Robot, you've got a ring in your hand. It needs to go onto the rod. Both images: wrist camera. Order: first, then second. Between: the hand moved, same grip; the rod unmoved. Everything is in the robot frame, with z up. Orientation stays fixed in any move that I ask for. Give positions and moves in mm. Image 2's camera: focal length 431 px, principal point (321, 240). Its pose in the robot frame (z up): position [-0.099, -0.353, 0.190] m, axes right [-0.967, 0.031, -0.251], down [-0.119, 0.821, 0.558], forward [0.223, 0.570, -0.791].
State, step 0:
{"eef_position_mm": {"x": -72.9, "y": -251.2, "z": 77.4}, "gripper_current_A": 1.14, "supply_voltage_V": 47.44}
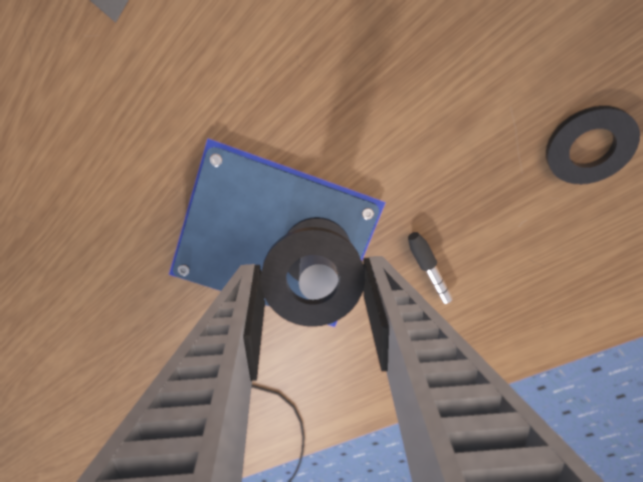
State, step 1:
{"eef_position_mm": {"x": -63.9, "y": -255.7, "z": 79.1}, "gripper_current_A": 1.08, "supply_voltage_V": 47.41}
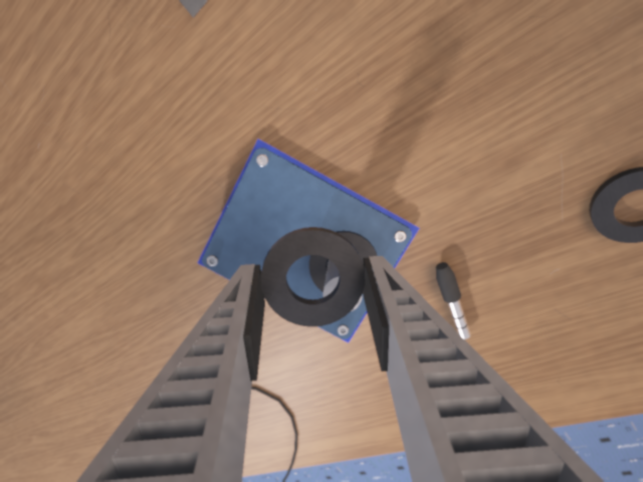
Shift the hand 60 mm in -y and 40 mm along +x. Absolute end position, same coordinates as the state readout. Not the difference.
{"x": -23.9, "y": -315.7, "z": 79.1}

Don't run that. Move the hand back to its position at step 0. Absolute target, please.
{"x": -72.9, "y": -251.2, "z": 77.4}
